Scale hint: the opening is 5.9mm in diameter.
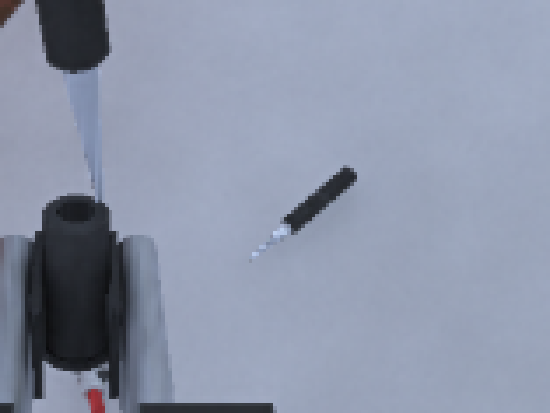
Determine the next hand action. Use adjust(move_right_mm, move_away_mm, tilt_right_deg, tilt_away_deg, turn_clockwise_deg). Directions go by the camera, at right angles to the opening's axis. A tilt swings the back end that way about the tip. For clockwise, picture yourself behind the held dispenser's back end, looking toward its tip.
adjust(-3.7, -3.2, 8, 7, 0)
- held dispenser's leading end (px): (100, 198)
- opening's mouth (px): (75, 211)
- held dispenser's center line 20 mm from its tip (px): (83, 89)
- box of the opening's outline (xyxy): [56, 200, 95, 222]
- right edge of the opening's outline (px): (95, 211)
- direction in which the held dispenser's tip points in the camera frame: [0.14, 0.76, 0.64]
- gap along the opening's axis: 0.2 mm
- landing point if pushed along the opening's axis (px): (100, 200)
